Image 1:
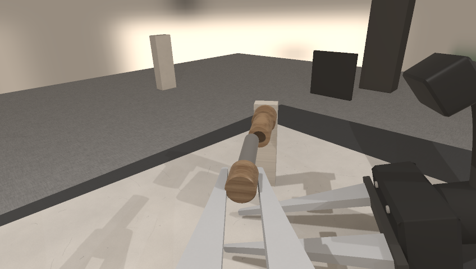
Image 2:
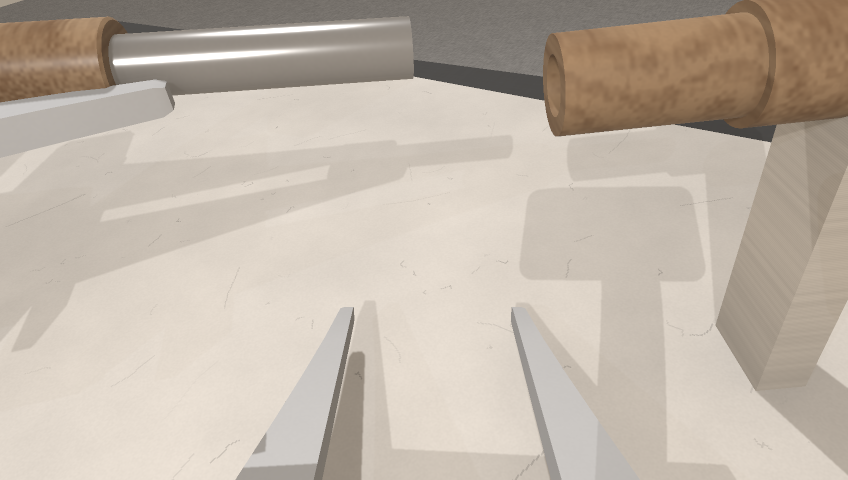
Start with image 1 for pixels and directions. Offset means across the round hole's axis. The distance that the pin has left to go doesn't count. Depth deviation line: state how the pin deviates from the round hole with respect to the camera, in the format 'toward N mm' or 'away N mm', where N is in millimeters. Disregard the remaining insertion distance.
toward 8.1 mm
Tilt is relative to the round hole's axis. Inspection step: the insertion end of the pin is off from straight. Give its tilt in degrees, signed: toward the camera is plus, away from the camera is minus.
-5°
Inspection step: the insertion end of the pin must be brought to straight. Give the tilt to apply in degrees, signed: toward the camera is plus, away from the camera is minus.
5°
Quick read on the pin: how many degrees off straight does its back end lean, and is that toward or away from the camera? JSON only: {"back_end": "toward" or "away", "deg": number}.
{"back_end": "toward", "deg": 5}
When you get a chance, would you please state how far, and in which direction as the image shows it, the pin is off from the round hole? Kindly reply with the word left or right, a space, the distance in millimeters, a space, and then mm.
left 4.6 mm
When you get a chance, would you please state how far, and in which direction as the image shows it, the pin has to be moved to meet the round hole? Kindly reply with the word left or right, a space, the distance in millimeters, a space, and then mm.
right 4.6 mm
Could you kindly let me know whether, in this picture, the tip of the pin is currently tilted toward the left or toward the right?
The tip is tilted toward the left.
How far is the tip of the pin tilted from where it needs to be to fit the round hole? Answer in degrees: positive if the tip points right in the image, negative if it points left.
-3°
